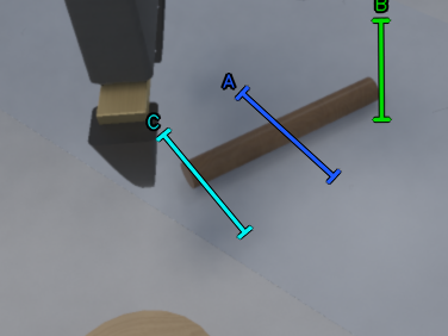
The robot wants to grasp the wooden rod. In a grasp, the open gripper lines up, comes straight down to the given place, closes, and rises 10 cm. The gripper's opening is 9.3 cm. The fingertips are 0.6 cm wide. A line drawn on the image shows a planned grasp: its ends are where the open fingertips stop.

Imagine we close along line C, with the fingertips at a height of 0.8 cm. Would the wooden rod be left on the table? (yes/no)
no
